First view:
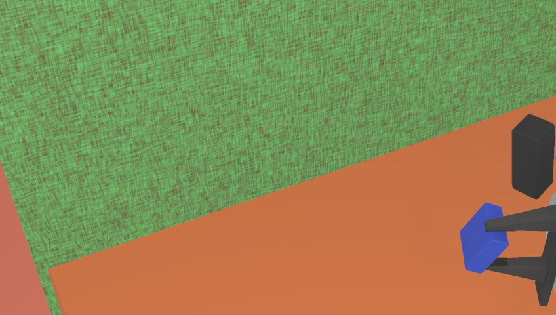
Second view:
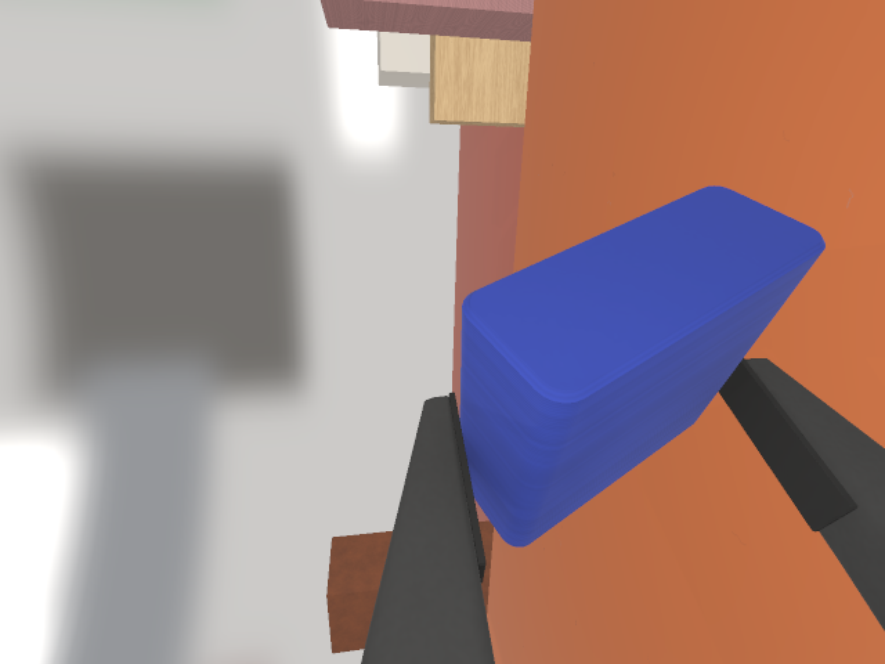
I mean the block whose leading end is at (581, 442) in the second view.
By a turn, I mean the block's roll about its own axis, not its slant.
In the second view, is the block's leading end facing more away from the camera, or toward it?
Away
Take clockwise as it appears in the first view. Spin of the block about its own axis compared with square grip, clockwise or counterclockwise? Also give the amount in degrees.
Clockwise, 25 deg
